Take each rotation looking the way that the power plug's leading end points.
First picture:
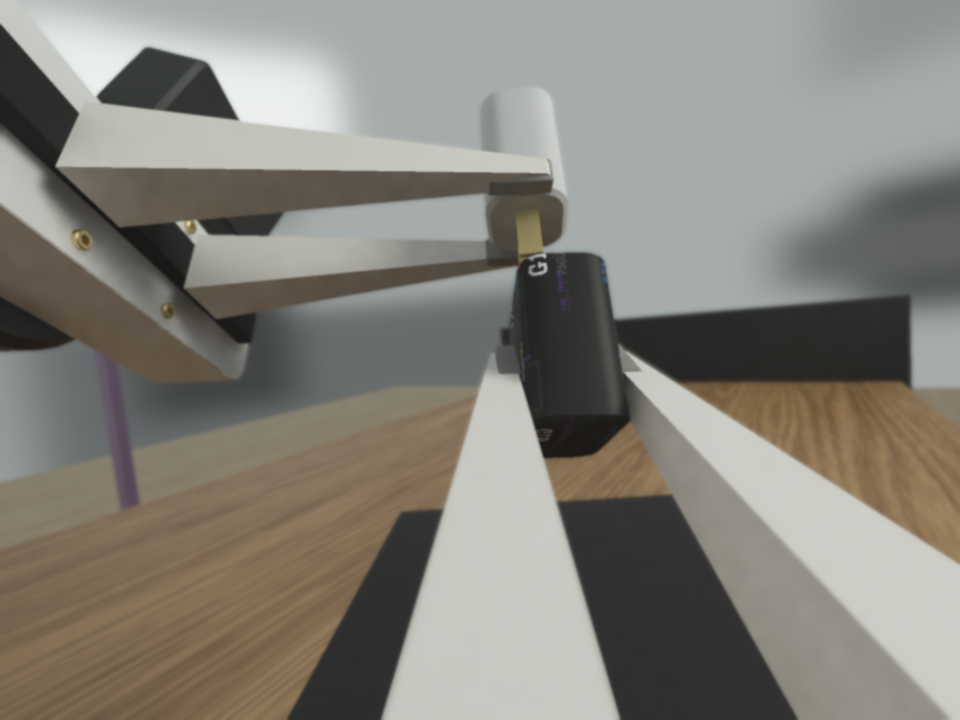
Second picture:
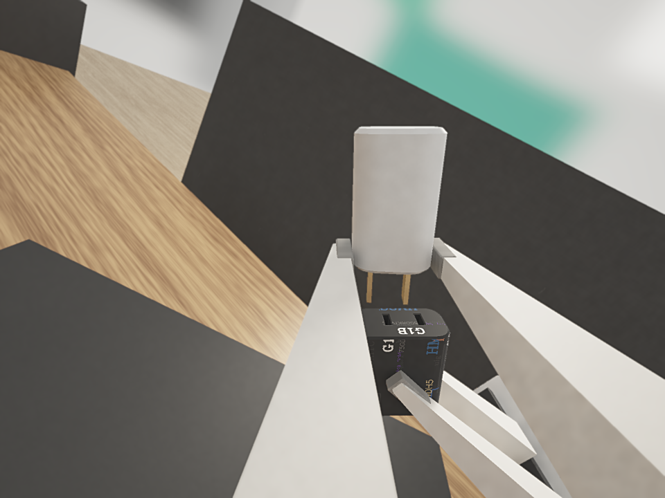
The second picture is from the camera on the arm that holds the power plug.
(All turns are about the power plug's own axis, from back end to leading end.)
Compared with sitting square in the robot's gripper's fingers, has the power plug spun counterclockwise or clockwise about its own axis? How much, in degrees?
7 degrees clockwise
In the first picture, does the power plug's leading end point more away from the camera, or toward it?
Toward
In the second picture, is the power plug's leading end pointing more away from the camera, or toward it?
Away
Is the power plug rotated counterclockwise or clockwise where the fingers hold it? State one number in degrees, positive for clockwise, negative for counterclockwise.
7
